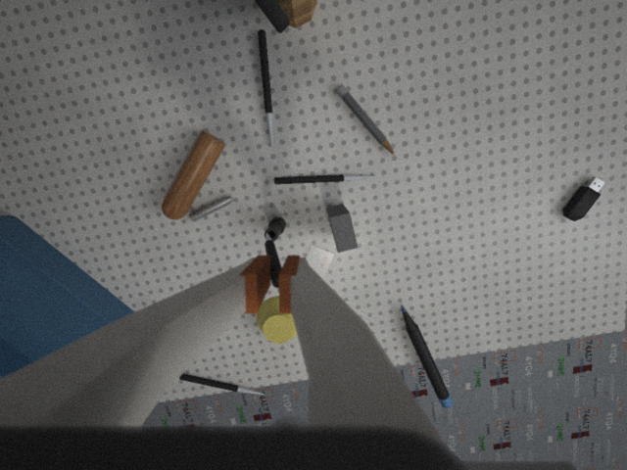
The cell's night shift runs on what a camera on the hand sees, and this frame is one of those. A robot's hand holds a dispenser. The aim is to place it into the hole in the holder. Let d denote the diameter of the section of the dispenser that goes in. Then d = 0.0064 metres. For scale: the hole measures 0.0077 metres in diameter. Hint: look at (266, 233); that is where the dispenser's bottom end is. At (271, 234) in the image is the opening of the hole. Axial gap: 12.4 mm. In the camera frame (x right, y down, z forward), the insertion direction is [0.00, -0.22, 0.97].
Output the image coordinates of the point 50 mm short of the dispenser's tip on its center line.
(271, 251)

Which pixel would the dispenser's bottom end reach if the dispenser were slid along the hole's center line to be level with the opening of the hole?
(269, 230)

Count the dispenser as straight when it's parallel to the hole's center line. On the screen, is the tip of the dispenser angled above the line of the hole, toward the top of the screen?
Yes

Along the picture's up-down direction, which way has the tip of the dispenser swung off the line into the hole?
Upward

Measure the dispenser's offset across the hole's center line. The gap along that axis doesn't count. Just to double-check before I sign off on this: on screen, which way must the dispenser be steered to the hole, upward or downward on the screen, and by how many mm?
Downward, 3.8 mm

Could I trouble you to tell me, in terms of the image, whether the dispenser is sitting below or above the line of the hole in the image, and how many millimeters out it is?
Above, 3.8 mm

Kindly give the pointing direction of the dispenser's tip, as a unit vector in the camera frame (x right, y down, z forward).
[-0.22, -0.25, 0.95]

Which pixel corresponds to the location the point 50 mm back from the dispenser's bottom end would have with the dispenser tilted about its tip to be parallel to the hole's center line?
(254, 249)

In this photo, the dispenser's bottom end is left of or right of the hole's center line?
Left

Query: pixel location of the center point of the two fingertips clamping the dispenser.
(278, 270)
